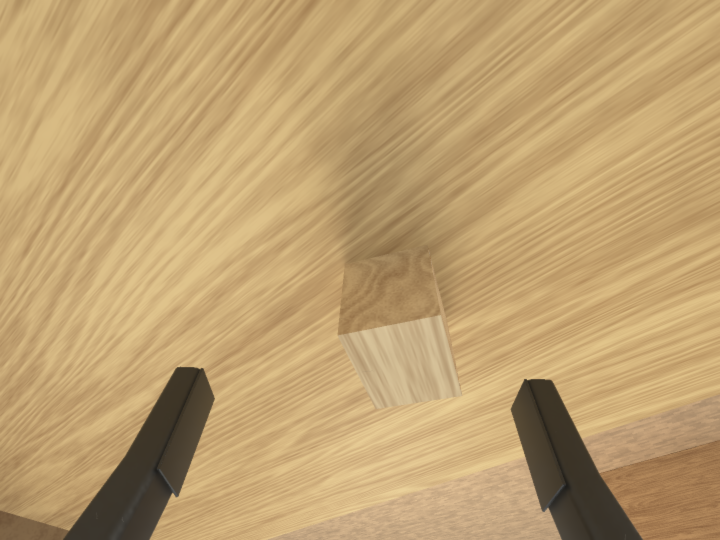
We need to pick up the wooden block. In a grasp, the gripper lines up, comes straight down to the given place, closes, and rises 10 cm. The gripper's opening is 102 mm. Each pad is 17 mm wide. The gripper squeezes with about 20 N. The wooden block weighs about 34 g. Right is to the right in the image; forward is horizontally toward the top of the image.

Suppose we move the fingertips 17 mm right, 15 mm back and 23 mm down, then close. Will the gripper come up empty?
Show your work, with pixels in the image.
Open fingertips: [280, 357] and [534, 365]
Their height above the table: 23 mm
Way in: clear.
The fingers overlap it by 15 mm from their tips.
Width at the pads: 38 mm
Once gripped, the pads press on it about 10° from head-on.
Weight: about 34 g
Center of mass: [401, 327], 16 mm horizontally from the middle of where it's gripped
The pads can hold that.
Answer: No.
